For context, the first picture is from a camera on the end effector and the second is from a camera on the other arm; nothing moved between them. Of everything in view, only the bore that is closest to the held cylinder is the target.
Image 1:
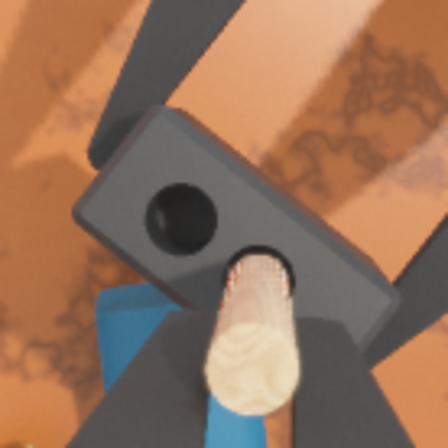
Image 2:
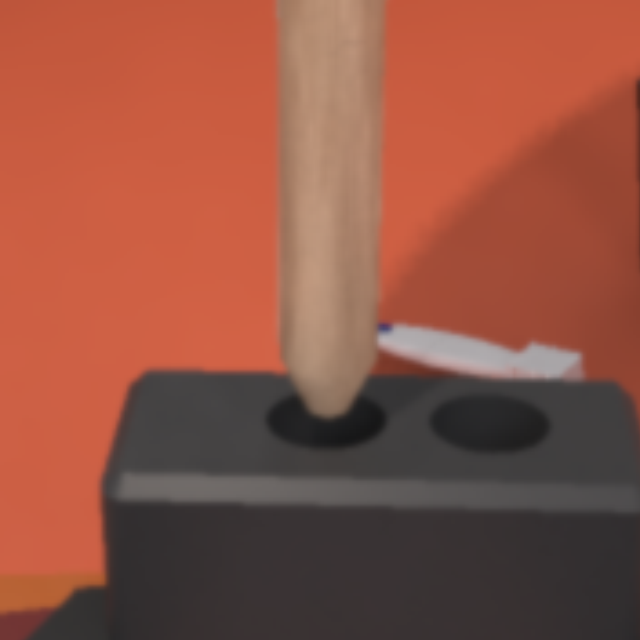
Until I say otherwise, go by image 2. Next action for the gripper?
It's lined up and straight, so slide it straight in.
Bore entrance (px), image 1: (258, 281)
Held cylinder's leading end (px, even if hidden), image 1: (258, 280)
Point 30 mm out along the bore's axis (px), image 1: (256, 307)
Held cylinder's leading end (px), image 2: (328, 405)
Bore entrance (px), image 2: (326, 418)
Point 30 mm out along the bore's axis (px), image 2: (329, 50)
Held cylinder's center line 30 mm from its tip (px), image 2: (331, 33)
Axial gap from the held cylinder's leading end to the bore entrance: 1.3 mm
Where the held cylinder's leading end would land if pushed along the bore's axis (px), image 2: (327, 419)
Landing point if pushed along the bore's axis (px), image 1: (258, 279)

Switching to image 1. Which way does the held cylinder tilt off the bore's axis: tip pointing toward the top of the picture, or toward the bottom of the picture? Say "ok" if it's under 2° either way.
ok
